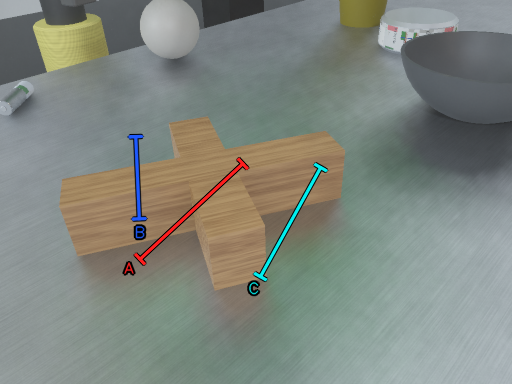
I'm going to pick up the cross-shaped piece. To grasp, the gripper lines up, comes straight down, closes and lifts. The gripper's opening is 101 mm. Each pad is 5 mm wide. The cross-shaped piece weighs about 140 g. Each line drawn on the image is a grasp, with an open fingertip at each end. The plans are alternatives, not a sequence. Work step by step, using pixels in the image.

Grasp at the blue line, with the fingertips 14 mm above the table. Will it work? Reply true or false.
Open fingertips: [135, 136] and [139, 218]
Way in: a finger hits the cross-shaped piece at [125, 191].
Answer: false

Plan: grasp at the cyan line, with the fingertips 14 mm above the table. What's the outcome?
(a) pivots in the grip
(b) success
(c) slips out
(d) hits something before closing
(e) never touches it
Open fingertips: [260, 276] and [320, 167]
Way in: a finger hits the cross-shaped piece at [327, 140].
Answer: d
